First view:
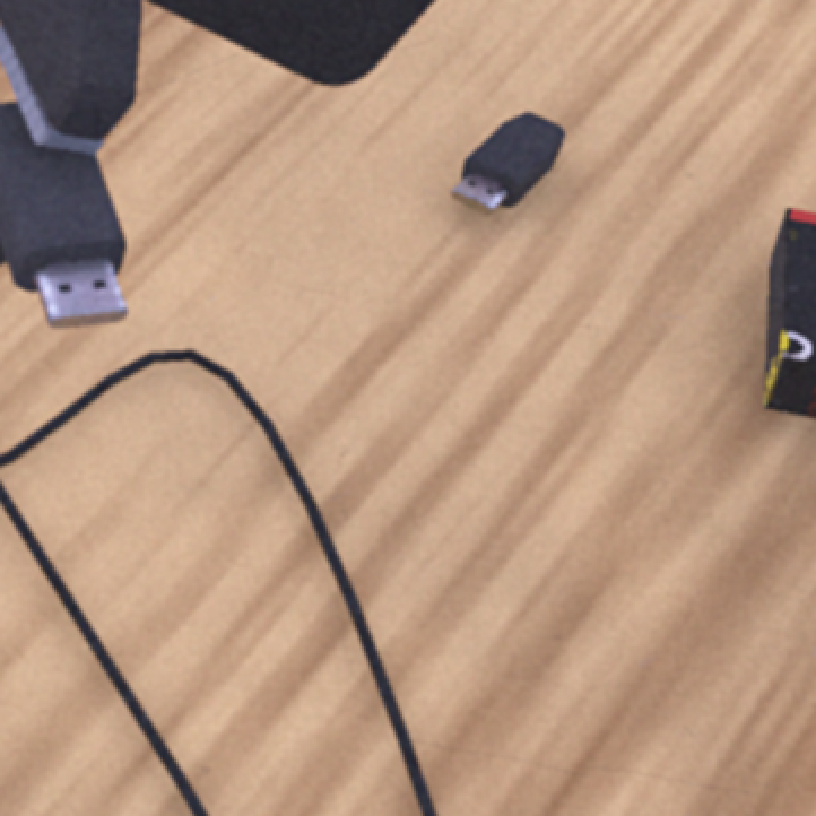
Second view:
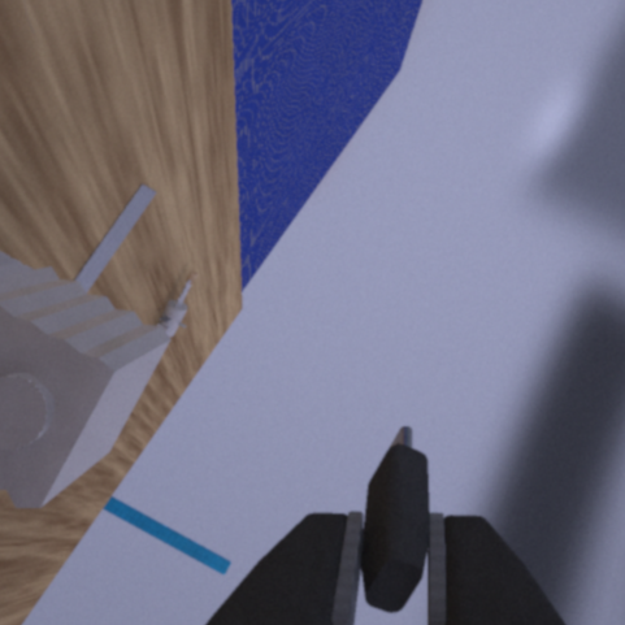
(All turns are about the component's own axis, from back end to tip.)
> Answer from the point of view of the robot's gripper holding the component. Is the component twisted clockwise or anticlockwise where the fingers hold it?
clockwise
